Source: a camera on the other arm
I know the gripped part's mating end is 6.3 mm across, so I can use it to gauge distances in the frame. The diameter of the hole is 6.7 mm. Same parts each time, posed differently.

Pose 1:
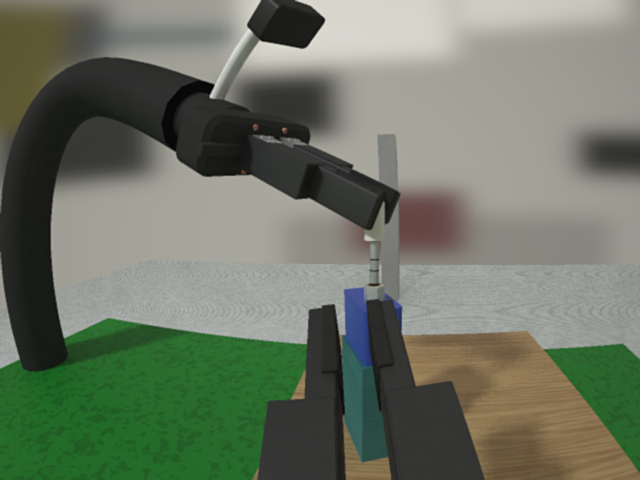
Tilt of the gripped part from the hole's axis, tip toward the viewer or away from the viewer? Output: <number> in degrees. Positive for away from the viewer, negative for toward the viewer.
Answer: -1
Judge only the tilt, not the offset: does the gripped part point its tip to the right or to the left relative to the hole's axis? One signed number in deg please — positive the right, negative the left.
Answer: -1
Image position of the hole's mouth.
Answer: [374, 284]

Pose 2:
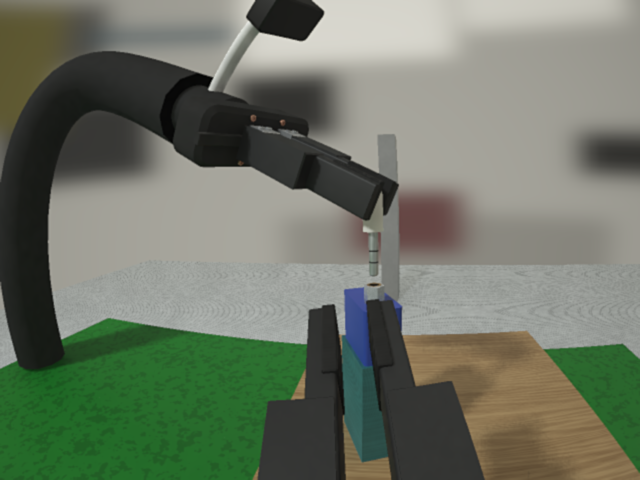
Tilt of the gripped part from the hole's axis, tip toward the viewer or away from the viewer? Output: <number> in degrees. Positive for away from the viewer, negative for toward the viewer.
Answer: 0
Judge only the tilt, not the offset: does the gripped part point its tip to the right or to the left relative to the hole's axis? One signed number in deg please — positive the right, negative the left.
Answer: 0
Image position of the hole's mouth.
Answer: [374, 284]

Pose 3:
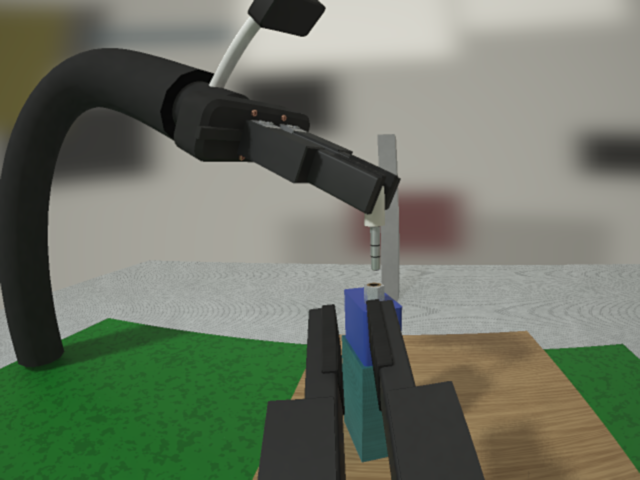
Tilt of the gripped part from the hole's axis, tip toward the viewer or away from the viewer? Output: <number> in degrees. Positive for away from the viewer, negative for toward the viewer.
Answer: 0
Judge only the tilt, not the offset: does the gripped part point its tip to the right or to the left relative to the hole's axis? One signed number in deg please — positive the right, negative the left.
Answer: 0
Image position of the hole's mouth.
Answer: [374, 284]

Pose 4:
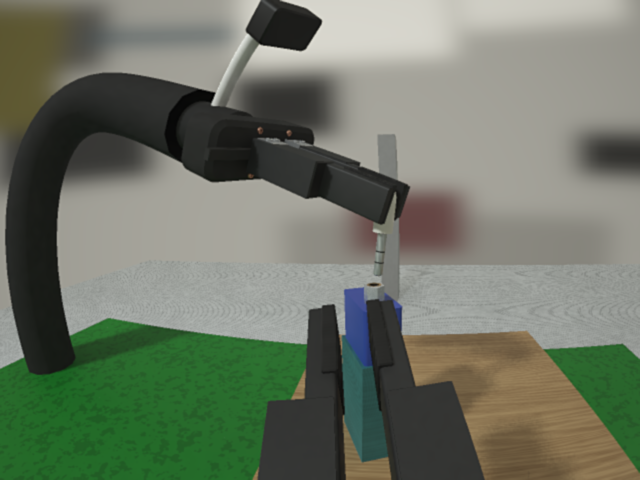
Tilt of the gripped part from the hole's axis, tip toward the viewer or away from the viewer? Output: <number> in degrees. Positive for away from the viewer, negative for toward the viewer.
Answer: 1
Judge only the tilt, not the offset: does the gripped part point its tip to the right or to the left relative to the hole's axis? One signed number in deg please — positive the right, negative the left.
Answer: -7
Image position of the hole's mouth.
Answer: [374, 284]

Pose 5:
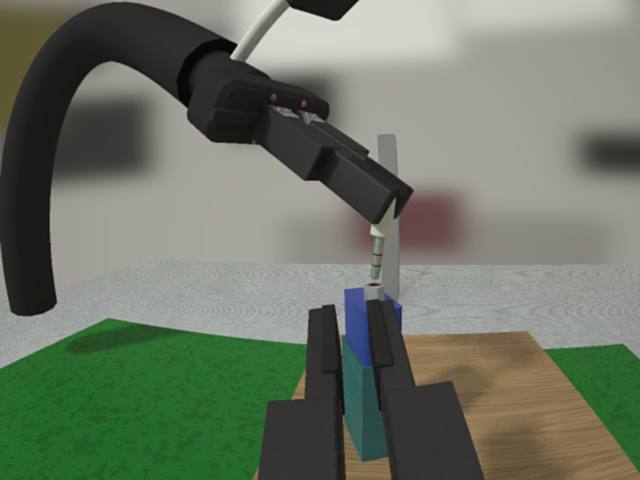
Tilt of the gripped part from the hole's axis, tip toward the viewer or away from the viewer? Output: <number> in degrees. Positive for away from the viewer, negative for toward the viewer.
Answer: 5
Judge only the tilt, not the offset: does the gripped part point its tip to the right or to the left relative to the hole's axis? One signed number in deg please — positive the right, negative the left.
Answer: -8
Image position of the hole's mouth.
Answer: [374, 284]

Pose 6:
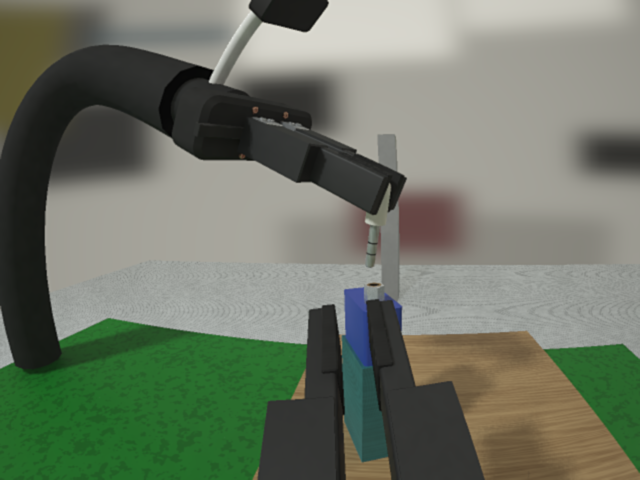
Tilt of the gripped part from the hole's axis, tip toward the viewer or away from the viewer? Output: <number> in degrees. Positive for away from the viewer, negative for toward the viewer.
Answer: 9
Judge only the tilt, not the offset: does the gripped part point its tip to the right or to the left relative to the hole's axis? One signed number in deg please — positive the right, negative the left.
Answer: -9
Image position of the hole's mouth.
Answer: [374, 284]
